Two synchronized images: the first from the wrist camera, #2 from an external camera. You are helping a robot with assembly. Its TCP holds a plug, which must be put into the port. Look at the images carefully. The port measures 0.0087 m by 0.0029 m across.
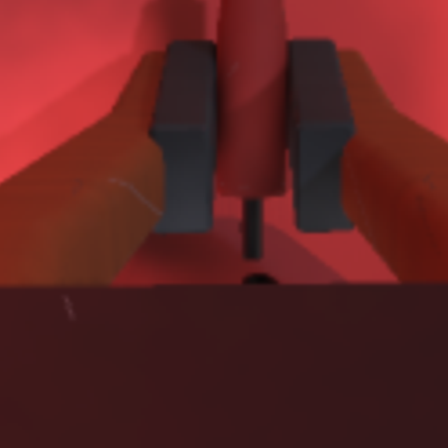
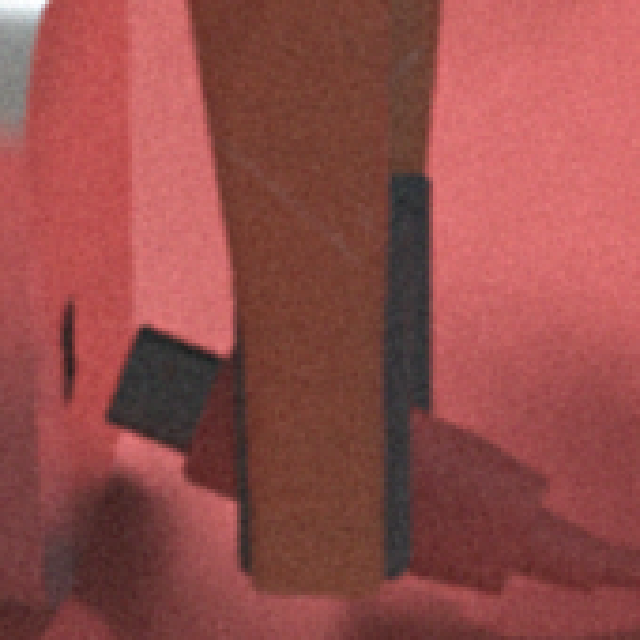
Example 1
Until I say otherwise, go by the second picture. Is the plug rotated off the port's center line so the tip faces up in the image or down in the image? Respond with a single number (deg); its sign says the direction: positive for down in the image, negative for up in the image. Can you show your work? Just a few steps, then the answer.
Tip at (122, 371)
30 mm back along its center line: (497, 526)
If it were straight, that would be at (524, 427)
The difference has a component of 102.2 px down in the image
At about 13.67 px/mm, that's 102.2 / 13.67 = 7.5 mm
Its tail end leans asin(7.5 / 30) = 14° that way, so its tip points up in the image
Final answer: -14
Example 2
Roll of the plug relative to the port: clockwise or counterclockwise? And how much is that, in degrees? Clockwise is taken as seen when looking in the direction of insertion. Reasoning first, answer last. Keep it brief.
Across its tip, its midline runs from (104, 420) to (140, 322)
Matched to the port, that would run from (111, 409) to (133, 333)
So it's rolled about 26° clockwise
Final answer: clockwise, 26°
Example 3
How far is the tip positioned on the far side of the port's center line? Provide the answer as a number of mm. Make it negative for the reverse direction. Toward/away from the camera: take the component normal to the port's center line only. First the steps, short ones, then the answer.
The second picture: tip at (122, 371), port at (68, 351)
The first picture: tip at (252, 254), port at (269, 291)
Let g be the gap along the axis, d the offset away from the second picture's camera, and s the offset downward in the second picture
s ≈ 0.9 mm
In the second picture it looks 4.2 mm out along the axis: 0.98 g + 0.2 d = 4.2
In the first picture it looks -2.1 mm across the axis (right is positive): -0.97 d + 0.26 s = -2.1
Solving: g = 3.8 mm, d = 2.4 mm
Final answer: 2.4
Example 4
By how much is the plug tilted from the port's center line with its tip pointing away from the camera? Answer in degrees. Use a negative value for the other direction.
-4
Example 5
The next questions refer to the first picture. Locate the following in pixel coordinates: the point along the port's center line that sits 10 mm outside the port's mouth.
(269, 208)
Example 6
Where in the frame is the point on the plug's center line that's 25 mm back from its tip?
(251, 38)
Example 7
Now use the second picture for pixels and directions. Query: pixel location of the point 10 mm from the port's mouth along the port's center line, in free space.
(201, 369)
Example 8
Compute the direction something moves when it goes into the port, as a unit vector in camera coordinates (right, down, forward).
[-0.98, -0.14, 0.15]
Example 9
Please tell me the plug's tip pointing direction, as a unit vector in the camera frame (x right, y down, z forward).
[-0.92, -0.38, 0.07]
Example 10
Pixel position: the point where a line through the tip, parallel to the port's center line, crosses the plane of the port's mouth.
(72, 364)
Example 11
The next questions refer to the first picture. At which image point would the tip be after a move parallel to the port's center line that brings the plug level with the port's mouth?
(252, 285)
